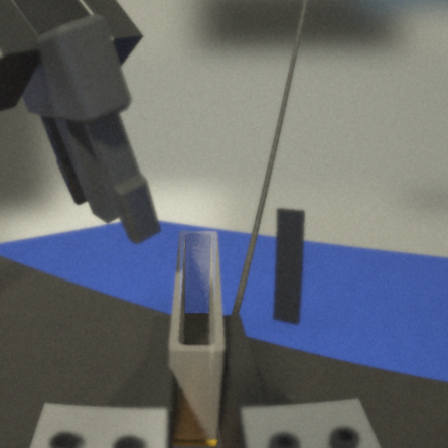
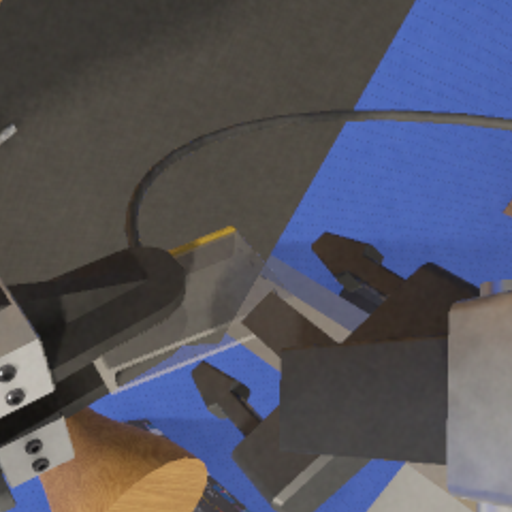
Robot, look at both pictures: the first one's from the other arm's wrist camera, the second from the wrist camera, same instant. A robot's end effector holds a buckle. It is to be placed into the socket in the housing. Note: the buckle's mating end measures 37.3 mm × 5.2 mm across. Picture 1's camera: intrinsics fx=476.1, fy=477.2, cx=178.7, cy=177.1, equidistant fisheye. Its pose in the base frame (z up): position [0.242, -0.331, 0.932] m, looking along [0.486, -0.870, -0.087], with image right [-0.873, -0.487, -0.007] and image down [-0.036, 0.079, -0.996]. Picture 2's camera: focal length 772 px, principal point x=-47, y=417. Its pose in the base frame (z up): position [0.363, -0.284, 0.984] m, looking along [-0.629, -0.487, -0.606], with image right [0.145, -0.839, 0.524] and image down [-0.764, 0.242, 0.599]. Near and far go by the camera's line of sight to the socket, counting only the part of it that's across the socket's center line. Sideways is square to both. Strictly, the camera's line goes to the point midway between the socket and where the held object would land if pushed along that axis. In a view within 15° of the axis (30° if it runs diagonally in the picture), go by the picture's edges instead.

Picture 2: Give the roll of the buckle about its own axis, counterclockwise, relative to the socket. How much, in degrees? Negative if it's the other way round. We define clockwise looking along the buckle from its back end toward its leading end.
34

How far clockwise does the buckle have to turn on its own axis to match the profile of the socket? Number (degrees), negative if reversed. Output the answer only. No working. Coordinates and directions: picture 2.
34

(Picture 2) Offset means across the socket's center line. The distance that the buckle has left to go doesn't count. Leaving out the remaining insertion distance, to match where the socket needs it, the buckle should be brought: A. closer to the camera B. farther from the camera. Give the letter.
B

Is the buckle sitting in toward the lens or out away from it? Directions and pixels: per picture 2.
in

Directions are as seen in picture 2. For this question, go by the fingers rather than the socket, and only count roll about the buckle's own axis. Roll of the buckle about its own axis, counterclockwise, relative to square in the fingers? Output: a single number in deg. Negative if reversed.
-25

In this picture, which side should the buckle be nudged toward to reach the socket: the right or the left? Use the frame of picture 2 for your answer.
It should be nudged toward the left.

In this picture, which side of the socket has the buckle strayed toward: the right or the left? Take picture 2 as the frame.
It has strayed toward the right.

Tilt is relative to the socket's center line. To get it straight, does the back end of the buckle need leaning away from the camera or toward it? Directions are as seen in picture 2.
Away from the camera

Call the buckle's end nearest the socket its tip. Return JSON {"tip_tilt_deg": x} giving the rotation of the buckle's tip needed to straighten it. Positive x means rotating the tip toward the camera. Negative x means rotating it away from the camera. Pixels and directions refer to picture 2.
{"tip_tilt_deg": 16}
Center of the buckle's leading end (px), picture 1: x=111, y=214
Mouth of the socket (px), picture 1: x=197, y=279
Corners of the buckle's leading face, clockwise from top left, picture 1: x=73, y=202, x=93, y=192, x=163, y=230, x=136, y=245
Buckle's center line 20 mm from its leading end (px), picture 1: x=74, y=119
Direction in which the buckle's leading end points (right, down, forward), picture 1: [0.29, 0.89, 0.34]
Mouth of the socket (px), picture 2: x=200, y=346
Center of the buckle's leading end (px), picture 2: x=262, y=312
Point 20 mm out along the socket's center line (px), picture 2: x=250, y=417
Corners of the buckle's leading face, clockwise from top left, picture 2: x=325, y=229, x=342, y=245, x=206, y=386, x=188, y=374
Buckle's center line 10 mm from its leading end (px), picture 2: x=293, y=337
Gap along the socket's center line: 10 mm
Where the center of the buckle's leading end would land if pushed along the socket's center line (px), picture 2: x=234, y=276
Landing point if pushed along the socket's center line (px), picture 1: x=114, y=260

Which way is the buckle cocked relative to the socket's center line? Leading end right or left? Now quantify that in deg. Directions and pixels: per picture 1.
Right, 17 degrees

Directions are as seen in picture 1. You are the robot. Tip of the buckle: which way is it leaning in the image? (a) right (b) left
a
